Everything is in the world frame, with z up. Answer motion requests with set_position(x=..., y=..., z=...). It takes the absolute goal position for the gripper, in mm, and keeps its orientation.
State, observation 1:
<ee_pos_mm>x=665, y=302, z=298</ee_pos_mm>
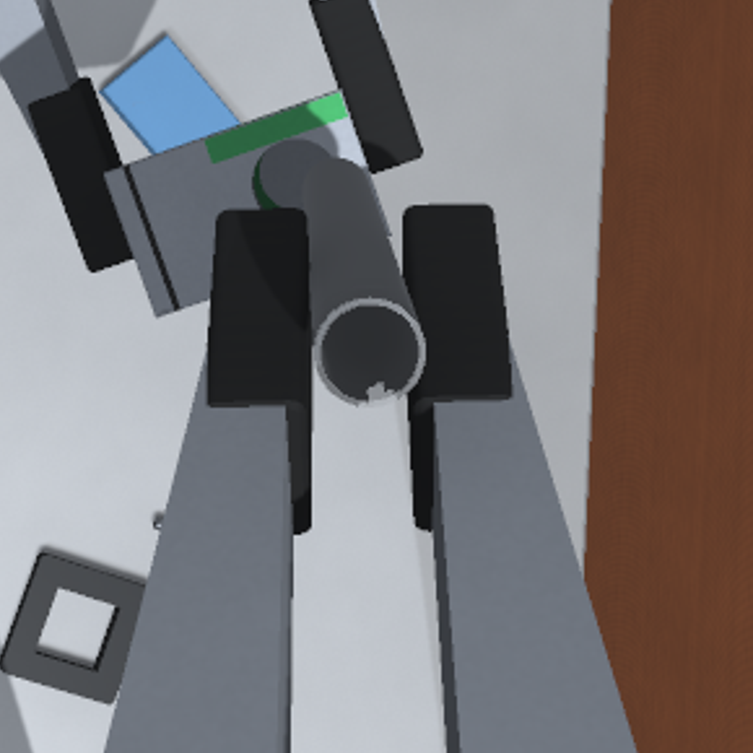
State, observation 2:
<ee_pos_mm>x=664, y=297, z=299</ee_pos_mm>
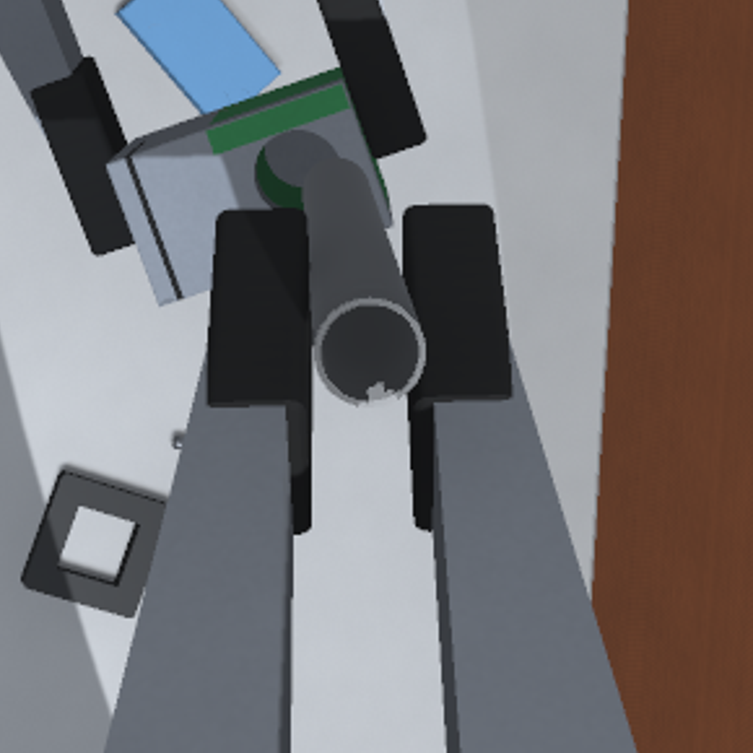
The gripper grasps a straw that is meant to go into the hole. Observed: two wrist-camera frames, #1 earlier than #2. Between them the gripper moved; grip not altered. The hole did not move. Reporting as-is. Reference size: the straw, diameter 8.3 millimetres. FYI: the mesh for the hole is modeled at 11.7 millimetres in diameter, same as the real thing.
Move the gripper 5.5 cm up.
set_position(x=664, y=297, z=354)
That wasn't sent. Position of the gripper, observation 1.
x=665, y=302, z=298
